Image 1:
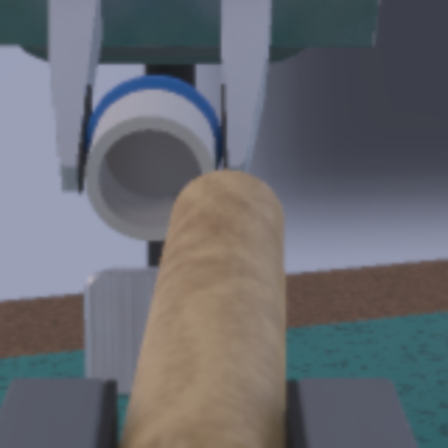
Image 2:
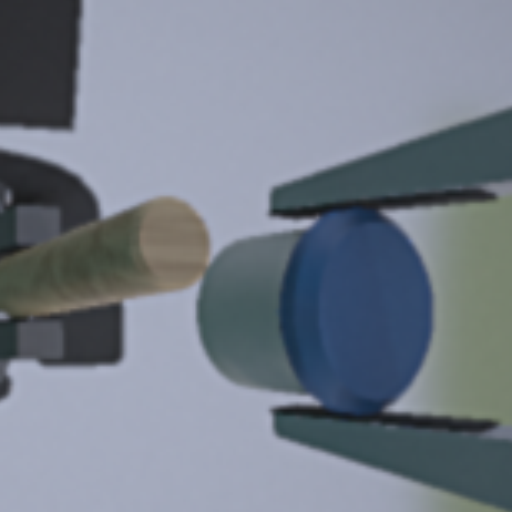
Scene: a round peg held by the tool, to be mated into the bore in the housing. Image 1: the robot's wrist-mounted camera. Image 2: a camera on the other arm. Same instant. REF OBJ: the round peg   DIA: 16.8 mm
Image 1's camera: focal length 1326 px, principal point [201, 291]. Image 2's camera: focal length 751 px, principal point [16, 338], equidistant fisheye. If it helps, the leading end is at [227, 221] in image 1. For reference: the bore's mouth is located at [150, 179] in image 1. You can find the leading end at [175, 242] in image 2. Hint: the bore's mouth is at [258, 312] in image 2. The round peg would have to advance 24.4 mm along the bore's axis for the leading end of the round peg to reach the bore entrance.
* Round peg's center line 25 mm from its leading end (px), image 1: [220, 286]
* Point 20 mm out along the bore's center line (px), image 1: [145, 220]
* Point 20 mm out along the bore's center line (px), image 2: [184, 314]
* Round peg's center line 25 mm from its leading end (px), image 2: [109, 260]
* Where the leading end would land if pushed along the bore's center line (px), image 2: [263, 226]
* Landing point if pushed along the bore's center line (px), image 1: [225, 171]

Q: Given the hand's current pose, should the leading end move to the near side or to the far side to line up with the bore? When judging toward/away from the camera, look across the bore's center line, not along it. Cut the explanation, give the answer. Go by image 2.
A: Near side

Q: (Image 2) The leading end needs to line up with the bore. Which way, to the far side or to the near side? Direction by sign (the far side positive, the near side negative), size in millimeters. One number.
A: -3

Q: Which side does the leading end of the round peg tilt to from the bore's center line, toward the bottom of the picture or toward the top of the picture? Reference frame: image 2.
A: Up

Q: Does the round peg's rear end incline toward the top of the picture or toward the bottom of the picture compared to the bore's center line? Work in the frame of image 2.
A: Down

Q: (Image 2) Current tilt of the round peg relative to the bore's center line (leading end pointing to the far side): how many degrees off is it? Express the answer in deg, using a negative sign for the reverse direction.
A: 0.6

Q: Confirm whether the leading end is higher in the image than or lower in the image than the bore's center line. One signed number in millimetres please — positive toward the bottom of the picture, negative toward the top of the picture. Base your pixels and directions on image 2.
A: -12

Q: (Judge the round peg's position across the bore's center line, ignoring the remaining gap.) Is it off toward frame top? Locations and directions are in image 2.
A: Yes

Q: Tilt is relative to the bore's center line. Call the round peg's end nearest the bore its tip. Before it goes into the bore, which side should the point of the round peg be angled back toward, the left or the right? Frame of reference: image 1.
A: It should be angled back toward the left.

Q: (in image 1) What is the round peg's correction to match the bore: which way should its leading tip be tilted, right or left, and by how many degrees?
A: Left, 3.1 degrees
